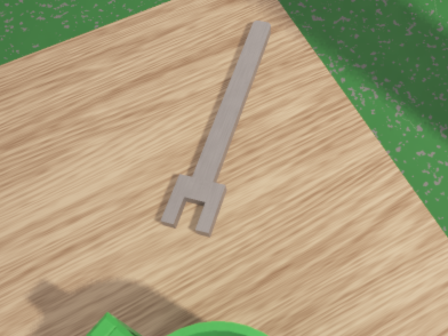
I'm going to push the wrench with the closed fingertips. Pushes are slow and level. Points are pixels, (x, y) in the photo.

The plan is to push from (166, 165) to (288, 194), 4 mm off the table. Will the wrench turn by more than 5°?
Yes.
